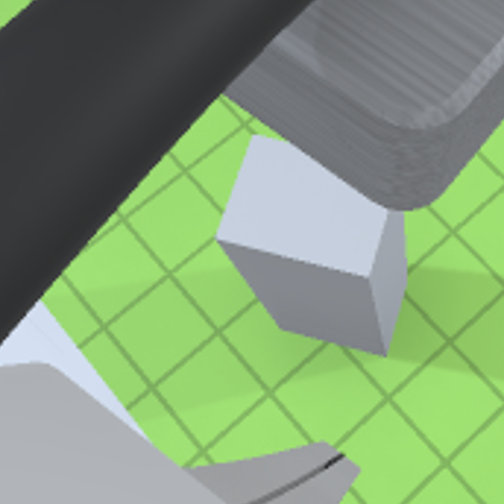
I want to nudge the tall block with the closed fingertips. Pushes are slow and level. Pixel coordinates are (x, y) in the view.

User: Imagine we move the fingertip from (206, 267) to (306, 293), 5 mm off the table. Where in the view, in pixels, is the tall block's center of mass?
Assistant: (330, 263)

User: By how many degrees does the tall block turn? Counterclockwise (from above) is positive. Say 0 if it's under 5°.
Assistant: 0
